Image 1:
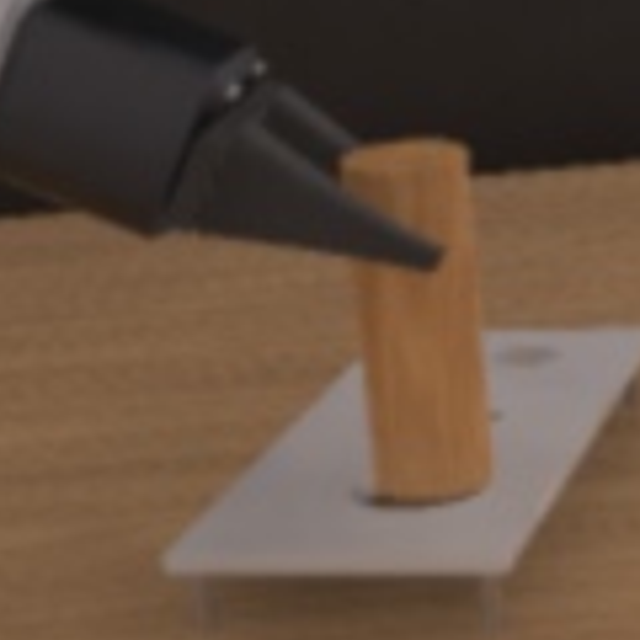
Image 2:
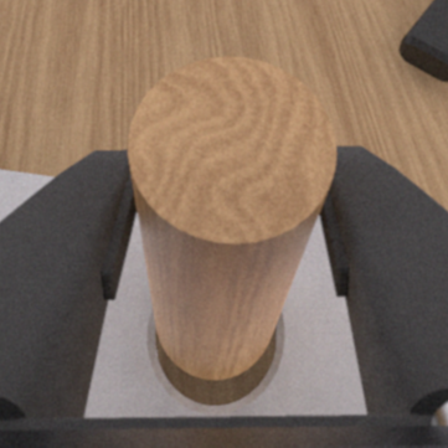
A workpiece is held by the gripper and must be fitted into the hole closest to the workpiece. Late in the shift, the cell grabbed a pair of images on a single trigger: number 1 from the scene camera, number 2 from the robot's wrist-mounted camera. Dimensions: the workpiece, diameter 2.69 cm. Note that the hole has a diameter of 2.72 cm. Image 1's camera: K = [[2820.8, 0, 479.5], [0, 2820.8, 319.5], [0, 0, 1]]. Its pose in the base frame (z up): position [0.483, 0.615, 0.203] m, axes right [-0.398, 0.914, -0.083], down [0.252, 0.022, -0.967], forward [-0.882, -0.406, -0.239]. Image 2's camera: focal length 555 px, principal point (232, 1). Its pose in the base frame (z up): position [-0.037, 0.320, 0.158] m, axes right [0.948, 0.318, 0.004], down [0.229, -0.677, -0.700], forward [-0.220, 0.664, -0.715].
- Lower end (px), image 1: (434, 477)
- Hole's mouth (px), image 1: (418, 487)
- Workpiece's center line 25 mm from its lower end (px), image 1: (423, 370)
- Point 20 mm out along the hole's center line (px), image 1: (410, 400)
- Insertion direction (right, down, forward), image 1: [0.08, 0.97, 0.24]
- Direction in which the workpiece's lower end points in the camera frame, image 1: [0.09, 0.95, 0.29]
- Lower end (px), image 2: (215, 308)
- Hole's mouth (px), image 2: (216, 329)
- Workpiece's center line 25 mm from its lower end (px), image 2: (219, 268)
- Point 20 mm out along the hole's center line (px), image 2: (214, 301)
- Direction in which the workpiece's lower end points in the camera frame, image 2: [-0.05, 0.70, 0.71]
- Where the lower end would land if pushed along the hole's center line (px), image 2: (215, 311)
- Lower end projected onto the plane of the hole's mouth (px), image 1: (435, 486)
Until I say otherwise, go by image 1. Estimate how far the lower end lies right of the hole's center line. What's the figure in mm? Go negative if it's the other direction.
3.7
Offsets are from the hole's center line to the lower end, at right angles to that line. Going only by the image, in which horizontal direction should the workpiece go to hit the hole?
Leftward
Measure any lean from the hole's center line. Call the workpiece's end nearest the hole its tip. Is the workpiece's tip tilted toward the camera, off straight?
No.
